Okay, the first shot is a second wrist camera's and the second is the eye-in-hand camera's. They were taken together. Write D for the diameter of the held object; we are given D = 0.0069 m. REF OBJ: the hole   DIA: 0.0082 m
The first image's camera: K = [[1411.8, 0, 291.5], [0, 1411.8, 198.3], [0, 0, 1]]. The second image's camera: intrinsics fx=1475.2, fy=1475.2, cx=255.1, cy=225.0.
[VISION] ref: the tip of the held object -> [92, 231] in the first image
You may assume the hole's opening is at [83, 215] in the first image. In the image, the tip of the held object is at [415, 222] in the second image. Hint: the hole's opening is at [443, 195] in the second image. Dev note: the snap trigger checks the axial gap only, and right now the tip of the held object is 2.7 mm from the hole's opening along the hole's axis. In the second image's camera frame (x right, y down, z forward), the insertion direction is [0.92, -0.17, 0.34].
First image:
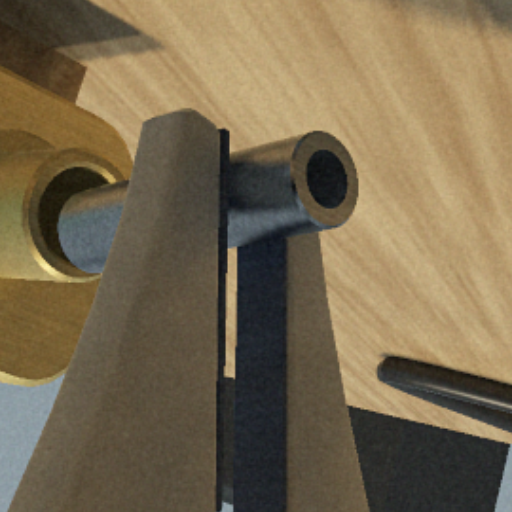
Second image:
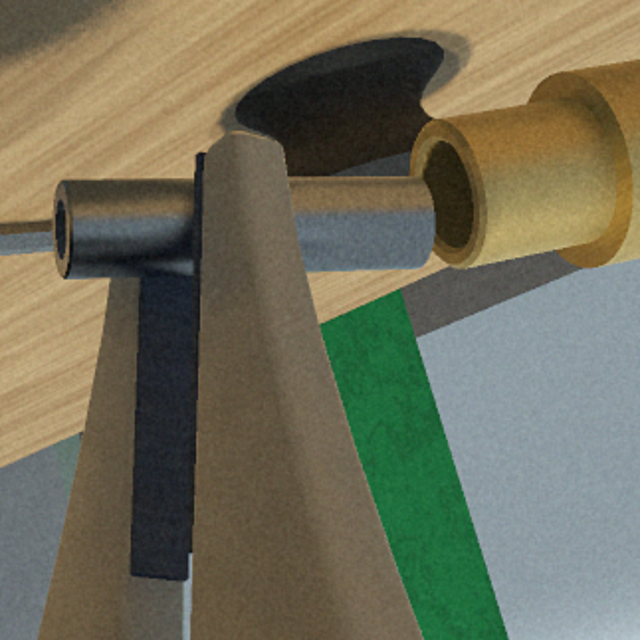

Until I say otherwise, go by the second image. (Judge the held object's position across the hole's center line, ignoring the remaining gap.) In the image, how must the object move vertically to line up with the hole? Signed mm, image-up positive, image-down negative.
+1.6 mm
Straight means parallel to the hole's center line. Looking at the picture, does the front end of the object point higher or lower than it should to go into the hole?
lower
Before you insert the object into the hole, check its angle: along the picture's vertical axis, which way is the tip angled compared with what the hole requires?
Down
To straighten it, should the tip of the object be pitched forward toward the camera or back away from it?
The tip should be pitched back away from the camera.
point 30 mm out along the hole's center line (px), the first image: [329, 215]
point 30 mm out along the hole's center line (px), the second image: [54, 268]
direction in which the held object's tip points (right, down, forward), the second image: [0.95, -0.02, 0.31]
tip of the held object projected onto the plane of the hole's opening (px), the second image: [447, 216]
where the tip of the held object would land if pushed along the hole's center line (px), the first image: [74, 231]
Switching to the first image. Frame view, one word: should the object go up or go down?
up
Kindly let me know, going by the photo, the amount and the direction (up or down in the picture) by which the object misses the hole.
Down, 1.4 mm
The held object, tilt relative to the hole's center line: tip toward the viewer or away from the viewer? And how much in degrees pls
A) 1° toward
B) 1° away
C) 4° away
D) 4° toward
D
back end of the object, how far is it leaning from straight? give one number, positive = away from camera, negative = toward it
+4°
